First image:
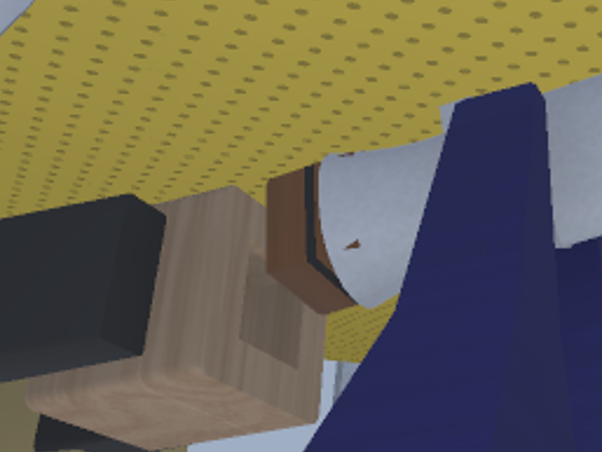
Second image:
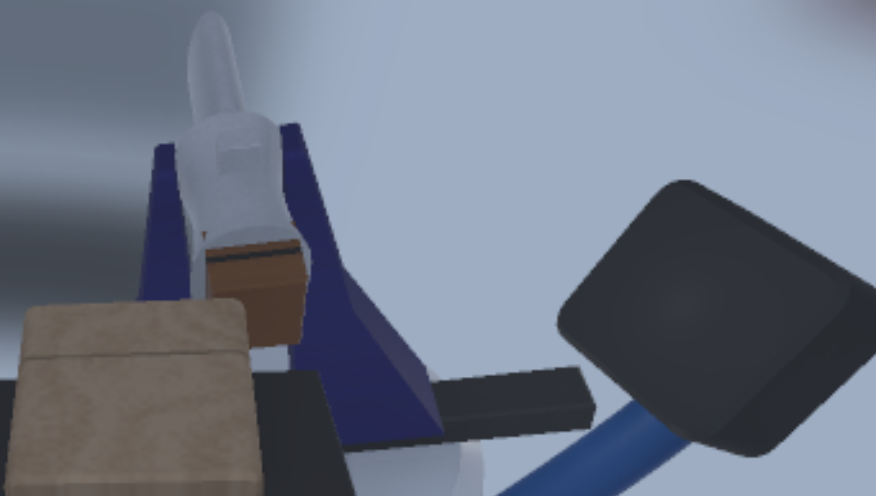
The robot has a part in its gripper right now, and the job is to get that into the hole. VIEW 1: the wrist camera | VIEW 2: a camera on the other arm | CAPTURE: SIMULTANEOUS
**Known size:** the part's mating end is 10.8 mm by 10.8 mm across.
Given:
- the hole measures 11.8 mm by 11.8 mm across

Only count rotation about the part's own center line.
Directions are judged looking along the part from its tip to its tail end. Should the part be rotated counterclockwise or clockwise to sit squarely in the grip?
counterclockwise

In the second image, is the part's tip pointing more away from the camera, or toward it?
toward

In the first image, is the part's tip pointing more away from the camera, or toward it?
away
